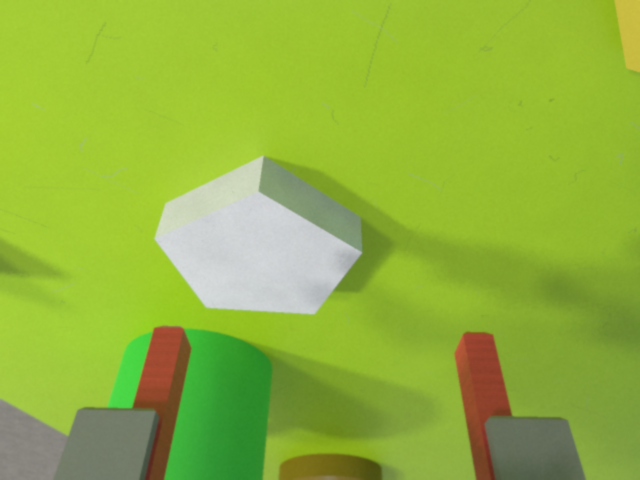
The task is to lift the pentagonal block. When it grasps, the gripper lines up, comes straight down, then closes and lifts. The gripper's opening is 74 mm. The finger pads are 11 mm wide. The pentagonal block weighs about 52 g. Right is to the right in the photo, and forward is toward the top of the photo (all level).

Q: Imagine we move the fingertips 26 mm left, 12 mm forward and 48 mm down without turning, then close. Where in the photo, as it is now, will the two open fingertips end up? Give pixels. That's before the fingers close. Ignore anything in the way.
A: [128, 179] and [358, 183]

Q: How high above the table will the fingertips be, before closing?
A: 10 mm

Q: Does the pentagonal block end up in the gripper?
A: No

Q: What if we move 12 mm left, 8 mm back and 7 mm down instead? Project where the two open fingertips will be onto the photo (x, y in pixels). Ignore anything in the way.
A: [159, 326] and [408, 331]
